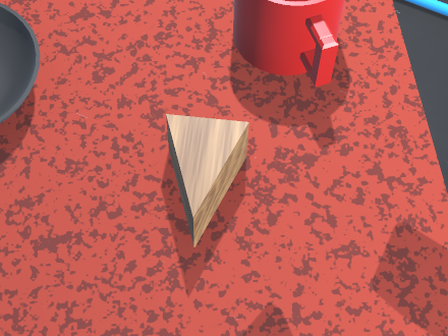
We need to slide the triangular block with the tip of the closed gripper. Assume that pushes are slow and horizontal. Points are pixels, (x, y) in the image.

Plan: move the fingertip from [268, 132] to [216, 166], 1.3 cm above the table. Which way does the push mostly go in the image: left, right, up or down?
left

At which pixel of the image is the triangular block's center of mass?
[203, 167]

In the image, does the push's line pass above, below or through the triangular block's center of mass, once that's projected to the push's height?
Through it

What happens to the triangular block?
It slides along with almost no turn.
